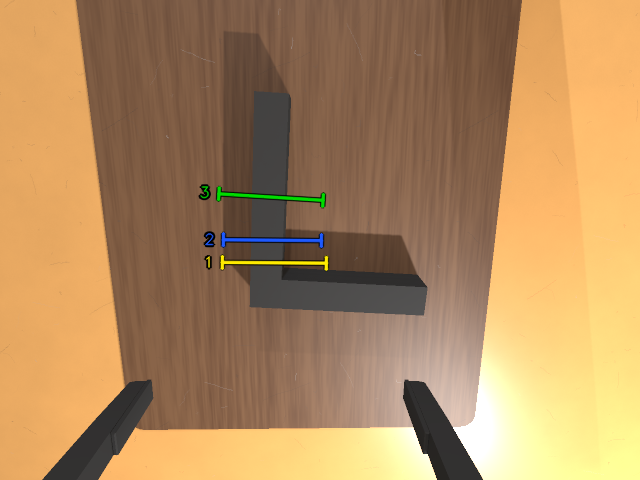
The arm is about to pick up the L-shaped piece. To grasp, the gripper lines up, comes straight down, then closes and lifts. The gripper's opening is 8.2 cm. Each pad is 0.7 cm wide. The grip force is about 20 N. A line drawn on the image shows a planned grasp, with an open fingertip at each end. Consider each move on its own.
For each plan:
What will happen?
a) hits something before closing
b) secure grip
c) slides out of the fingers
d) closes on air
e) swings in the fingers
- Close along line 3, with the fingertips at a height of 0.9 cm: b
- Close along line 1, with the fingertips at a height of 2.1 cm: b
